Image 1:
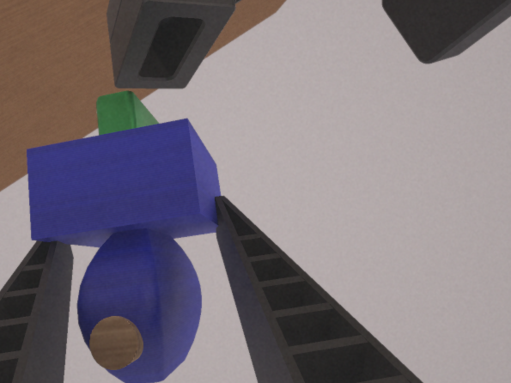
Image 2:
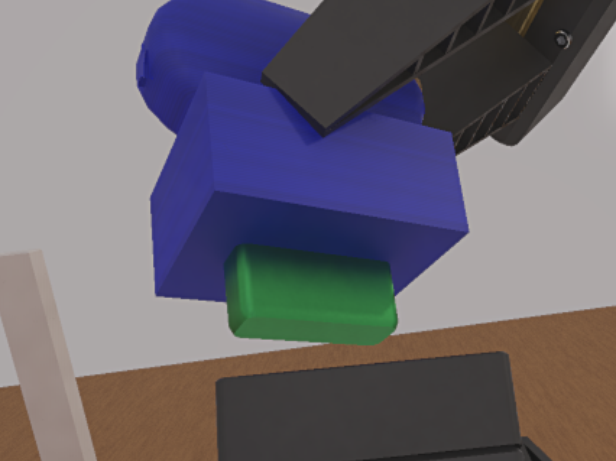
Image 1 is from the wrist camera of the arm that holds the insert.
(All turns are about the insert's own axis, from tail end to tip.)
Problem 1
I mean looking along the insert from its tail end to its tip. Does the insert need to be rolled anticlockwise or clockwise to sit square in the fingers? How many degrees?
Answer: clockwise, 14.8°
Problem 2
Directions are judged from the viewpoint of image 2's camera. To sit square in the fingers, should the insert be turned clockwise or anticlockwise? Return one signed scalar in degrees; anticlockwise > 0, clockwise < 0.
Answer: 14.8
